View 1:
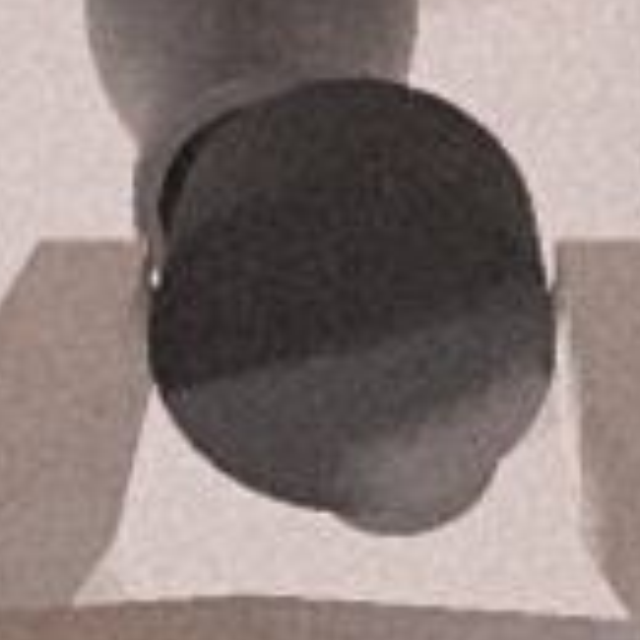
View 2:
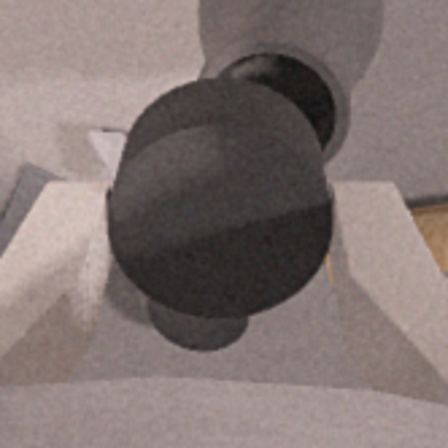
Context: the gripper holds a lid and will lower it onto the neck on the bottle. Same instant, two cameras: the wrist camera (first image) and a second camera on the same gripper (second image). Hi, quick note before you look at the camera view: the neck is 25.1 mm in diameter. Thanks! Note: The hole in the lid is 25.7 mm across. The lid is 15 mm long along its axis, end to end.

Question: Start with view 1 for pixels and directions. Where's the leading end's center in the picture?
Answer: [356, 243]

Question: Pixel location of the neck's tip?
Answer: [276, 207]

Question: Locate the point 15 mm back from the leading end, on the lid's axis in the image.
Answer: [352, 347]

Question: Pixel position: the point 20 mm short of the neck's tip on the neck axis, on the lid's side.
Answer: [291, 329]

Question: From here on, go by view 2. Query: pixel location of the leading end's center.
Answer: [222, 169]

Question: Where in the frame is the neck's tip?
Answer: [269, 115]

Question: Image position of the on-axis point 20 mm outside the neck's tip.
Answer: [256, 177]

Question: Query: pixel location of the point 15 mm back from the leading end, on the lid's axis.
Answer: [219, 225]

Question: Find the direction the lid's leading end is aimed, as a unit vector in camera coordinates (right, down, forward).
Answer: [0.00, -0.43, 0.90]

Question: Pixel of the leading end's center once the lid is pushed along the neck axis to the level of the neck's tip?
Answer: [233, 131]

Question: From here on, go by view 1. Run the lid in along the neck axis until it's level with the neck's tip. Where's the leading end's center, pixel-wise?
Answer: [341, 172]

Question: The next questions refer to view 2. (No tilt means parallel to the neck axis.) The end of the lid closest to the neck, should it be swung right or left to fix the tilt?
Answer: It should be swung right.

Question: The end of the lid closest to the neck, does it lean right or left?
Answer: It leans left.

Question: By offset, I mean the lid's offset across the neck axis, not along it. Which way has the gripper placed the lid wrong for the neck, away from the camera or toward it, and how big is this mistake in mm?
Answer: Away from the camera, 4 mm.

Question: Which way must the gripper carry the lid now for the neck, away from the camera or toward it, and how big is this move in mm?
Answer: Toward the camera, 4 mm.
